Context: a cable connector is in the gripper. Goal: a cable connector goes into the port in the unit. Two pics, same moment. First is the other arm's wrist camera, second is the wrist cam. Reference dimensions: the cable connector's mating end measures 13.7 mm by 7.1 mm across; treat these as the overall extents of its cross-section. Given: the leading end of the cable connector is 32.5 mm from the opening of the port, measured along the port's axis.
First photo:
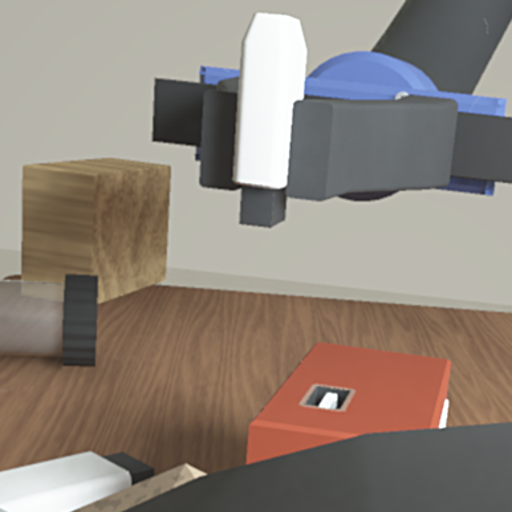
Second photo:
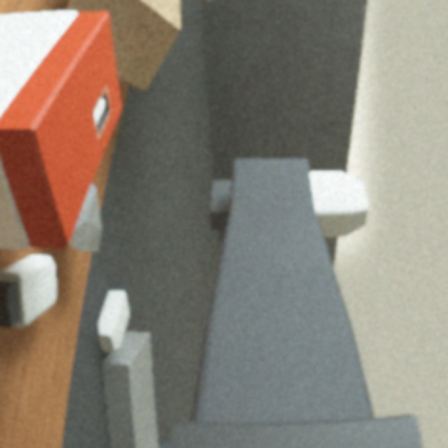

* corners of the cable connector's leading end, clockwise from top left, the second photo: [212, 180], [213, 198], [210, 230], [209, 211]
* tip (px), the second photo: [211, 204]
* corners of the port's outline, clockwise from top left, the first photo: [316, 385], [351, 390], [340, 409], [303, 404]
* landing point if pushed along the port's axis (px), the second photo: [100, 203]
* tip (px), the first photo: [262, 222]
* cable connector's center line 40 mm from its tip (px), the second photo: [352, 203]
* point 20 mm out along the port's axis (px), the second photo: [168, 111]
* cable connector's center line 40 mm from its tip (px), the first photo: [275, 32]
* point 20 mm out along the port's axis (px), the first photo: [336, 304]
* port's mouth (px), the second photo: [102, 111]

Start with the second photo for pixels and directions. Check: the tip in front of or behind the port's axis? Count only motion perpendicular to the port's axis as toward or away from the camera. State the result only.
in front

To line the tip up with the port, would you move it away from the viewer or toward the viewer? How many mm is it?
away, 2 mm

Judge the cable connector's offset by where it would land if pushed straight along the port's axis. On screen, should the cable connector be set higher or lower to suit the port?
higher

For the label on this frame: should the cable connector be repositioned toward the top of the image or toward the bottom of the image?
Top
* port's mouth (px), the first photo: [328, 397]
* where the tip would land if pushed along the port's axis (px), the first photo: [252, 363]
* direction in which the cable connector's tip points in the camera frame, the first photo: [-0.10, 0.96, 0.27]

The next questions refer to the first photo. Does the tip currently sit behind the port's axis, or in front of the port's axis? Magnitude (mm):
behind, 21 mm

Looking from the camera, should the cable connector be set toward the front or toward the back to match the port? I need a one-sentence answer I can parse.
It should be set toward the front.

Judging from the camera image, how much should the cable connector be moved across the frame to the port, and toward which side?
17 mm toward the right

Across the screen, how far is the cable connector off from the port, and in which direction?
17 mm to the left

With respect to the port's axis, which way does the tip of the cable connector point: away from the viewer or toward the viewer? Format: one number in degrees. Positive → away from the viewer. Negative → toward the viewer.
0

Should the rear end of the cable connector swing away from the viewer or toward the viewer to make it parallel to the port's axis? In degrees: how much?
0 degrees
